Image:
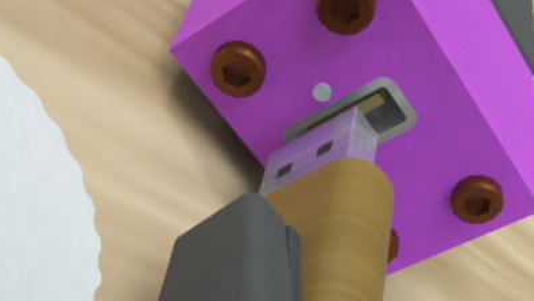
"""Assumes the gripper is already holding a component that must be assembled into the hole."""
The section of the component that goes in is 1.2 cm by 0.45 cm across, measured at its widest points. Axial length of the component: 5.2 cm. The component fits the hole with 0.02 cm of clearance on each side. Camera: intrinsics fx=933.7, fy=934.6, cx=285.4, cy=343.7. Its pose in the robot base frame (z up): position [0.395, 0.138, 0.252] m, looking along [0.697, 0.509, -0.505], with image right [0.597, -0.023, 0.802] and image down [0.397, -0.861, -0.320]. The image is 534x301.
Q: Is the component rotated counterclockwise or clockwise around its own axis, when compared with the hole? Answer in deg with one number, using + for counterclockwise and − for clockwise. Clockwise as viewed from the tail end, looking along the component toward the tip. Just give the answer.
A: 1
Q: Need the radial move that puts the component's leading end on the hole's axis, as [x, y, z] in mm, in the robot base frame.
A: [0.5, -0.2, 2.8]
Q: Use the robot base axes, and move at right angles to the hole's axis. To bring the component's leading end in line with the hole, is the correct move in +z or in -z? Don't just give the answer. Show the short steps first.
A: Move right ≈ 2.4 mm, along [0.66, -0.19, 0.73]
Move away from the camera ≈ -1.5 mm, along [0.70, -0.21, -0.68]
z: 2.4 × 0.73 + -1.5 × -0.68 = 2.8 mm
Answer: +z
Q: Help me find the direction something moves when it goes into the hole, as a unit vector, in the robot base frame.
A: [0.28, 0.96, 0.00]
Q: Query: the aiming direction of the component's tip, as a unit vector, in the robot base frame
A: [0.28, 0.96, 0.00]
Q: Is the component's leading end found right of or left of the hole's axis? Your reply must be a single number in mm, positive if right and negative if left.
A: -2.4
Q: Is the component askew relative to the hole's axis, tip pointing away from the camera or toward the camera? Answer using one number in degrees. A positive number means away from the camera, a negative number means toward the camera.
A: 0
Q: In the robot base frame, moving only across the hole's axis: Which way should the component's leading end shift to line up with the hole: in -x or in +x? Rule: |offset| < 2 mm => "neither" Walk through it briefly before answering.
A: Move right ≈ 2.4 mm, along [0.66, -0.19, 0.73]
Move away from the camera ≈ -1.5 mm, along [0.70, -0.21, -0.68]
x: 2.4 × 0.66 + -1.5 × 0.7 = 0.5 mm
Answer: neither
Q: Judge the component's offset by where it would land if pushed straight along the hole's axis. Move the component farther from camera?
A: No
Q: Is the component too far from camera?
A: Yes
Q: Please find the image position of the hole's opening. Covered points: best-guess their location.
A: [348, 127]
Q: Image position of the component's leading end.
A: [322, 144]
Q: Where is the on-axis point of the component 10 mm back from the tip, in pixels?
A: [311, 199]
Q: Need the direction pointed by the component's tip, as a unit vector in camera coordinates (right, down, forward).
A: [0.15, -0.71, 0.68]
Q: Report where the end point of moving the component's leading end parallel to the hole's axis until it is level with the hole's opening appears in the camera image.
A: [324, 134]
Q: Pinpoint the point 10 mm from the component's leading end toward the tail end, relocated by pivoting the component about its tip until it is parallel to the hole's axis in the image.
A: [311, 199]
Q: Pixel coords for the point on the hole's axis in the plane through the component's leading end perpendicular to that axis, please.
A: [346, 137]
